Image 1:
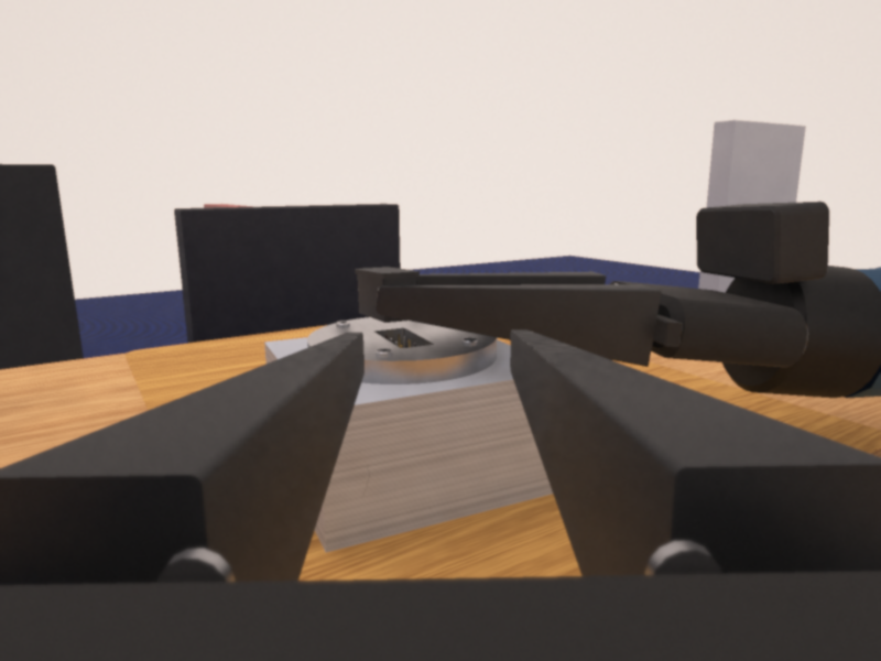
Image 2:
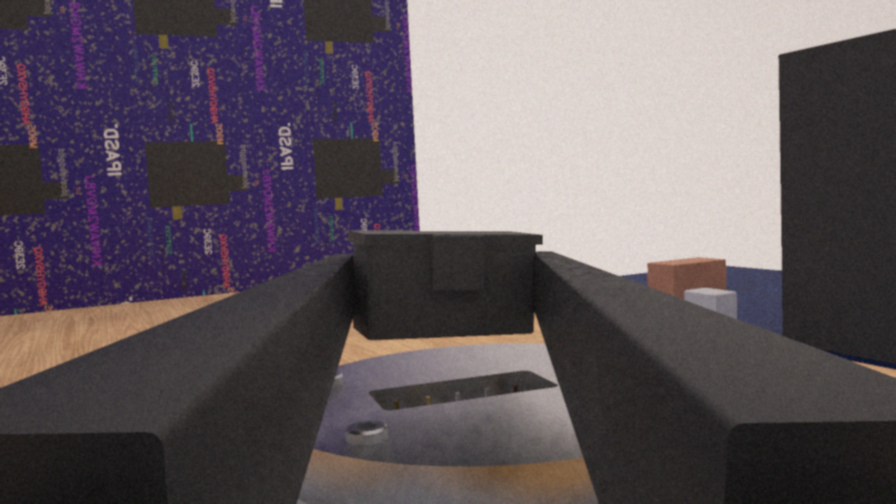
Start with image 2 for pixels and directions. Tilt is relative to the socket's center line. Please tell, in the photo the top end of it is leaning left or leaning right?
right

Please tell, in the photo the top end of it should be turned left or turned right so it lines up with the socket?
left

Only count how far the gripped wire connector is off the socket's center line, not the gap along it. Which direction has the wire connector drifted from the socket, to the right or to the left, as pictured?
It has drifted to the left.

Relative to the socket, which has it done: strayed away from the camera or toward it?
away

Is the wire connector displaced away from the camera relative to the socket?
Yes

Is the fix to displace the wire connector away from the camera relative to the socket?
No
